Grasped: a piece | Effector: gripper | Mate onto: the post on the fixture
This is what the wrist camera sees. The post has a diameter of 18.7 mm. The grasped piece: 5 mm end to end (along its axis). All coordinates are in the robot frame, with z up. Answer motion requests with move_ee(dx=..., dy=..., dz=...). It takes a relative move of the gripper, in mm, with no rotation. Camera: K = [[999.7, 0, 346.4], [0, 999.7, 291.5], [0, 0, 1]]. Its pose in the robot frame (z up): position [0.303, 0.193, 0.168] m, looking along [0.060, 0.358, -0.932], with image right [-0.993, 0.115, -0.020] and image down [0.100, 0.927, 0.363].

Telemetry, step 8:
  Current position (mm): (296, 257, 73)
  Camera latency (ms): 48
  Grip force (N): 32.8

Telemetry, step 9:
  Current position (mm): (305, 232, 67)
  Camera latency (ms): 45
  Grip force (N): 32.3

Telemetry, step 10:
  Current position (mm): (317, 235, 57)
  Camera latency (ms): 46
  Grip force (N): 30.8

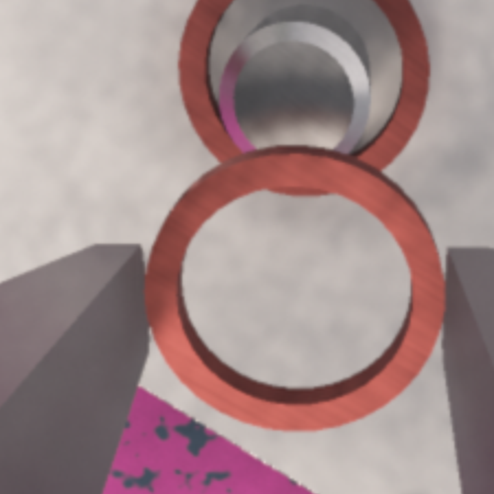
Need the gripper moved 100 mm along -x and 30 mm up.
move_ee(dx=-100, dy=0, dz=30)
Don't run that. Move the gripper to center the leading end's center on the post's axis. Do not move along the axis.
move_ee(dx=-2, dy=-21, dz=0)
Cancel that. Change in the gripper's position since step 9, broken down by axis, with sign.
(12, 3, -10)
